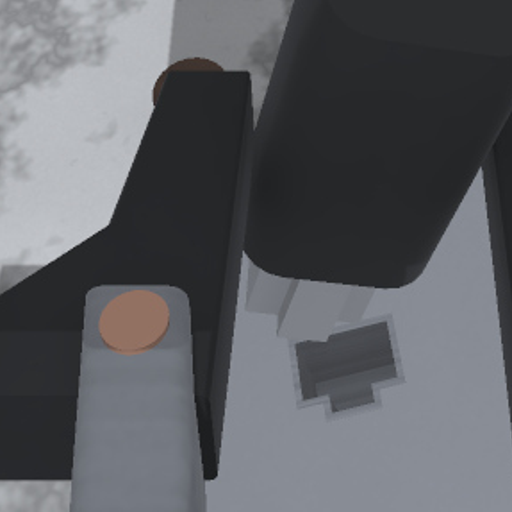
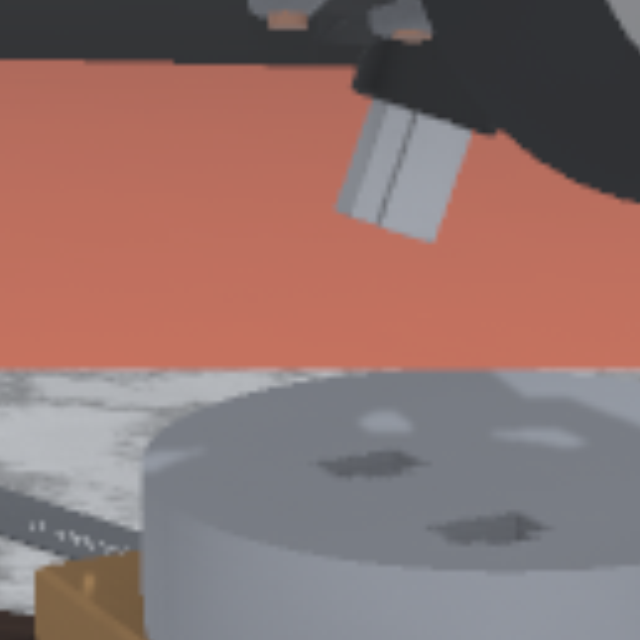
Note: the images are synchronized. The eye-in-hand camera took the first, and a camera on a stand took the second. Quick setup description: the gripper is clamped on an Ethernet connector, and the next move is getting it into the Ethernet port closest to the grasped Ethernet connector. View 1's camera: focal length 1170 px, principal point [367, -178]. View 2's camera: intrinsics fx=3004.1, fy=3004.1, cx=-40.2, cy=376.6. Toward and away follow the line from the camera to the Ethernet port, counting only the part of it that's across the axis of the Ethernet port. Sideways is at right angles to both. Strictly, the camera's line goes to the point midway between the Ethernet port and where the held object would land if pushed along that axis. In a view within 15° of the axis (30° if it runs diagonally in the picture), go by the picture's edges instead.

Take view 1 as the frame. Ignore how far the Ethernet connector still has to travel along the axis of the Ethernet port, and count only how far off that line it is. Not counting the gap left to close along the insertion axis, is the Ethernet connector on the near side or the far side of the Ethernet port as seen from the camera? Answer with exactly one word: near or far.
near
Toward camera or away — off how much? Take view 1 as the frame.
4 mm toward the camera.
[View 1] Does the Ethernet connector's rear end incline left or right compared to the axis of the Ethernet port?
Right
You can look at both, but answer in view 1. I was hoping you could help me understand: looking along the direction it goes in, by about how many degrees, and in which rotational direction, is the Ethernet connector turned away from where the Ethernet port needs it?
10.8° clockwise
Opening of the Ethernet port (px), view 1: [345, 360]
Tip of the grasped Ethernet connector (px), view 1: [303, 286]
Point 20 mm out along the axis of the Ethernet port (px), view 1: [317, 298]
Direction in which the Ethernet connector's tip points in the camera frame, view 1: [-0.23, 0.72, 0.65]
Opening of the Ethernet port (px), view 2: [368, 463]
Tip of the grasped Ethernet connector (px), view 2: [383, 227]
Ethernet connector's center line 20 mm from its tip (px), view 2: [435, 76]
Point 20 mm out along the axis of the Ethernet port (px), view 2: [368, 315]
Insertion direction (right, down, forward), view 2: [0.03, 0.96, 0.26]
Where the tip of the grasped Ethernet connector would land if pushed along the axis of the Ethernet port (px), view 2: [382, 471]
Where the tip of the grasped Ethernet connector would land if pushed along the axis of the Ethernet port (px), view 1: [350, 390]
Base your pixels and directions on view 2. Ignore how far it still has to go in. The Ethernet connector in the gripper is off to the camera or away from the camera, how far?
To the camera, 3 mm.
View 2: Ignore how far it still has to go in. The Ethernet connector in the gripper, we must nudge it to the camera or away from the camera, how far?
Away from the camera, 3 mm.
